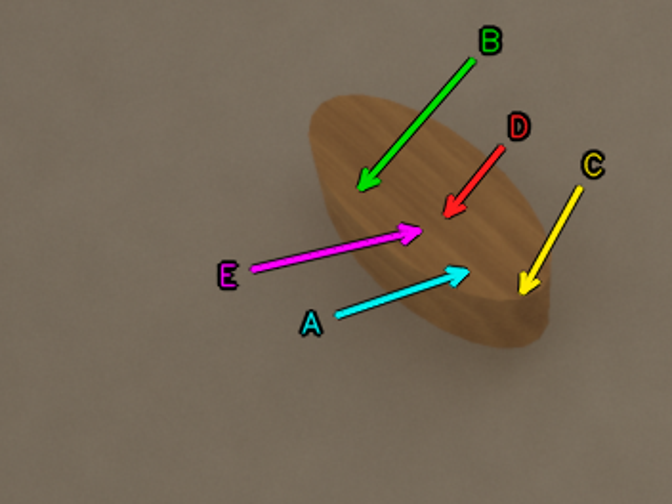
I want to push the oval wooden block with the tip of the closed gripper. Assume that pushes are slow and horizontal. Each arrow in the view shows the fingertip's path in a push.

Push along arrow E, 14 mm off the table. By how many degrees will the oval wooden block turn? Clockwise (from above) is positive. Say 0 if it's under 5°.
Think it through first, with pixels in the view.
The push goes from [253, 269] to [417, 231].
In the view, it goes mostly right.
The center of mass is at [429, 219]. Projected to the push's height, it's at [430, 225].
The push's line passes through the center of mass.
Pushing right, through the center of mass, slides it with almost no turn.
Answer: 0
